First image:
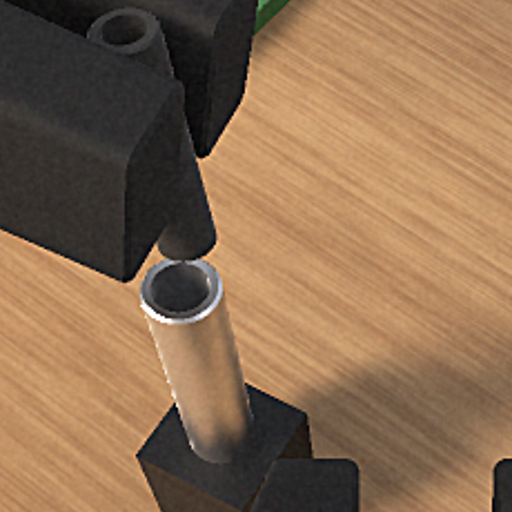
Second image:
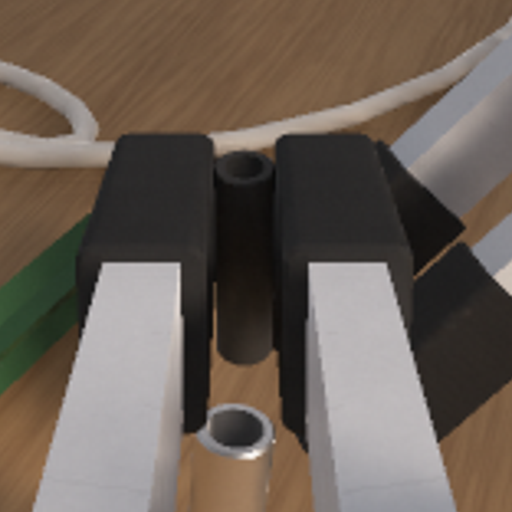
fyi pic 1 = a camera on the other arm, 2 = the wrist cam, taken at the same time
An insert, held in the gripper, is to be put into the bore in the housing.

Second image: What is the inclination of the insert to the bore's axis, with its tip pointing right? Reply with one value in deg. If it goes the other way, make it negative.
5
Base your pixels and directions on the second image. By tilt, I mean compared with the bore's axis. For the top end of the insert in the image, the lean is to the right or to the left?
left
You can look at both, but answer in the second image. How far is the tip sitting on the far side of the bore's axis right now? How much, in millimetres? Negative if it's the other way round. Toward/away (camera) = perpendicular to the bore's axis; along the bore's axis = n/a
2.7
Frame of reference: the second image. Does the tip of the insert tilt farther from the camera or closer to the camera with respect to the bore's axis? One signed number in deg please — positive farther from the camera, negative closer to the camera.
6
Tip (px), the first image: (187, 239)
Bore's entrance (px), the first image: (180, 287)
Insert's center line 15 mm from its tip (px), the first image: (153, 127)
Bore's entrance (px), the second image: (235, 428)
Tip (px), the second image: (244, 346)
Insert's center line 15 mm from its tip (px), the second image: (244, 246)
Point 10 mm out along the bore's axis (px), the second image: (243, 361)
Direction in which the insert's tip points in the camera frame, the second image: [0.00, 0.81, 0.59]
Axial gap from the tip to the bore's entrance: 10.1 mm
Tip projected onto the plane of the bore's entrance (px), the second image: (237, 413)
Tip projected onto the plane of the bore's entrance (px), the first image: (201, 294)
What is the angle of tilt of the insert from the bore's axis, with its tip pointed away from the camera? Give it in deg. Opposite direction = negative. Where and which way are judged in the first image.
-7
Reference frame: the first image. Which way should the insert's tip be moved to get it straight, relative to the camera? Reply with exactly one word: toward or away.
away
